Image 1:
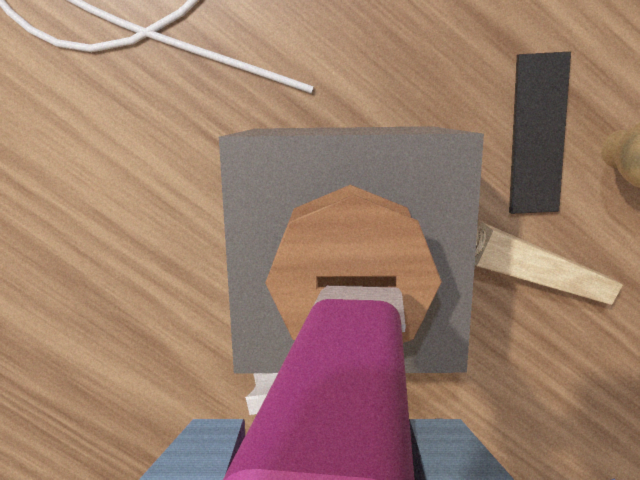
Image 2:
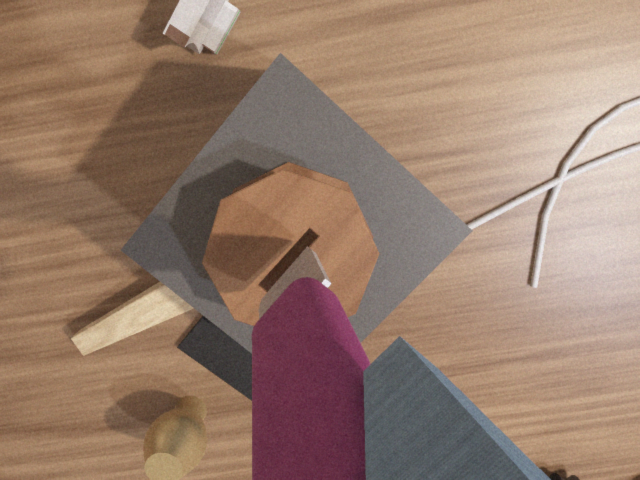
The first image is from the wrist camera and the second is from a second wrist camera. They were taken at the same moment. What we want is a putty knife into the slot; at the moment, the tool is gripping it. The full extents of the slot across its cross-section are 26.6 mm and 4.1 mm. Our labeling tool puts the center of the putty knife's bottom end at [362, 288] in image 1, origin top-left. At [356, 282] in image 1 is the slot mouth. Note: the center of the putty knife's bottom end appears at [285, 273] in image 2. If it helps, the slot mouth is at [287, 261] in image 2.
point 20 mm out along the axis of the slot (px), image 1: [360, 305]
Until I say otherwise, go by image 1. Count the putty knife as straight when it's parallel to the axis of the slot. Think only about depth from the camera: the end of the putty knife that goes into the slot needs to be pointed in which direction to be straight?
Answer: Toward the camera
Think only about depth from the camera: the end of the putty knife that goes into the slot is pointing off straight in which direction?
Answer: Away from the camera
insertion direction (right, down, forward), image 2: [0.02, -0.25, 0.97]
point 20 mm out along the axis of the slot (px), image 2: [282, 281]
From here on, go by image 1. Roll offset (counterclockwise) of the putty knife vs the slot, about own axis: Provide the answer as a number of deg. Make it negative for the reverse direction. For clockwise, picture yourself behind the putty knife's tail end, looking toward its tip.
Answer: 0.0
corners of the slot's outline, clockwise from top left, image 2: [309, 228], [318, 236], [266, 293], [257, 285]
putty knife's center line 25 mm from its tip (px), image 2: [291, 301]
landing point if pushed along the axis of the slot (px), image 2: [287, 266]
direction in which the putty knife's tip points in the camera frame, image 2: [-0.14, -0.23, 0.96]
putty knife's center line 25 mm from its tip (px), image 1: [357, 311]
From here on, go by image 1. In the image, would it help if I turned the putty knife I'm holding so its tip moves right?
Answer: No
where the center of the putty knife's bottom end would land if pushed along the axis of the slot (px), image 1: [360, 279]
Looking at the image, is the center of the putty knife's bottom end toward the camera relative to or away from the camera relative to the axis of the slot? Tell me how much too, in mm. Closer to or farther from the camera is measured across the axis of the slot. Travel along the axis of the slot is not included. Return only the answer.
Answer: 0.8 mm toward
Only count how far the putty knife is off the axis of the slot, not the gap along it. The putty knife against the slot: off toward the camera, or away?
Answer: toward the camera
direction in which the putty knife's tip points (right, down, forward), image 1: [0.14, -0.16, 0.98]
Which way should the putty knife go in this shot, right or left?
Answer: It should go left.
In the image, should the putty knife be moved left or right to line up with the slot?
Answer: Left
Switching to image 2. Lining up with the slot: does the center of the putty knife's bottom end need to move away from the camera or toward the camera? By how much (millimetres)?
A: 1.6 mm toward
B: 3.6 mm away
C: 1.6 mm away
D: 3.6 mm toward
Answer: A
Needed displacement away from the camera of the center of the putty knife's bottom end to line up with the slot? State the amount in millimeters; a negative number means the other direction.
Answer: -1.6
